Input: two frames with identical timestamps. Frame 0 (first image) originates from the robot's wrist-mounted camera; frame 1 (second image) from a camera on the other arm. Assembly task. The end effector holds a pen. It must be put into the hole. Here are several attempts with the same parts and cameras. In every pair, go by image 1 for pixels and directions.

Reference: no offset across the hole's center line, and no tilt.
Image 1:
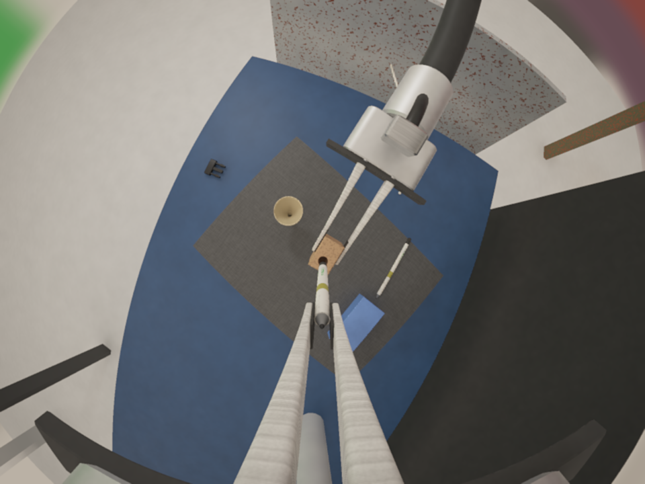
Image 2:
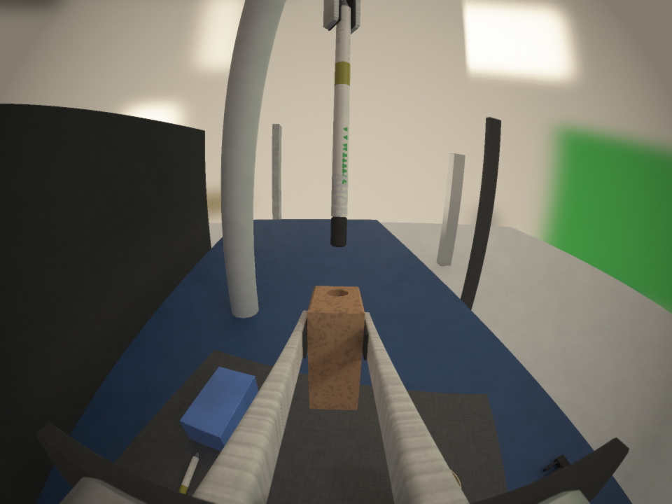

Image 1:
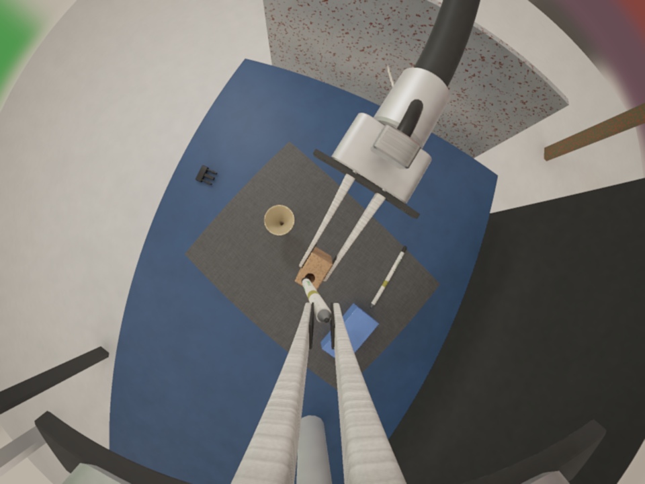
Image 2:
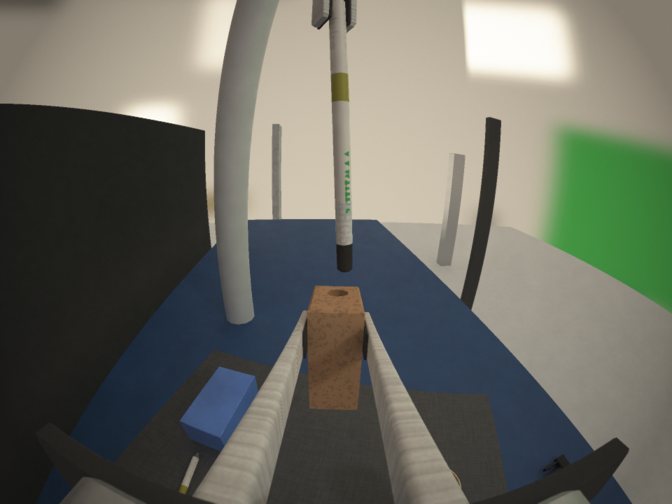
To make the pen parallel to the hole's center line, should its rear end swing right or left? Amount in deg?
left, 8 degrees

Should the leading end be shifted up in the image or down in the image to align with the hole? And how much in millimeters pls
down, 0.1 mm

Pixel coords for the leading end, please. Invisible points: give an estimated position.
[305, 280]

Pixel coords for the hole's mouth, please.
[310, 278]

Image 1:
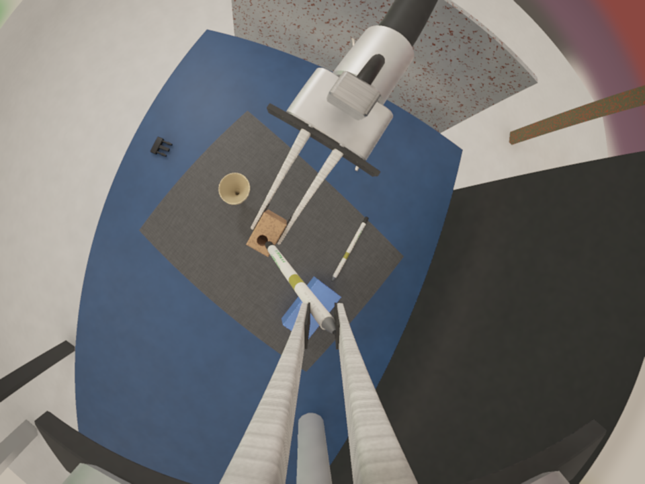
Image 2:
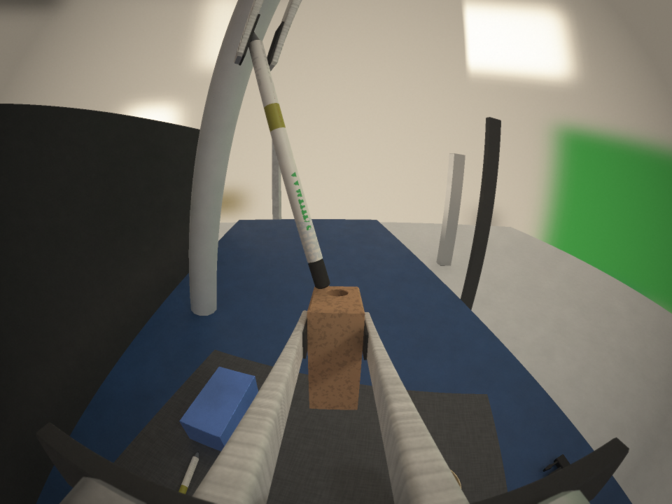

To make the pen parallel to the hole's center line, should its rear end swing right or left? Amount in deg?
left, 15 degrees

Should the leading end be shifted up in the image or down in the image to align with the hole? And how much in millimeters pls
up, 3.5 mm

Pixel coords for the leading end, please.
[268, 244]

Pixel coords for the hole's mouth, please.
[262, 240]
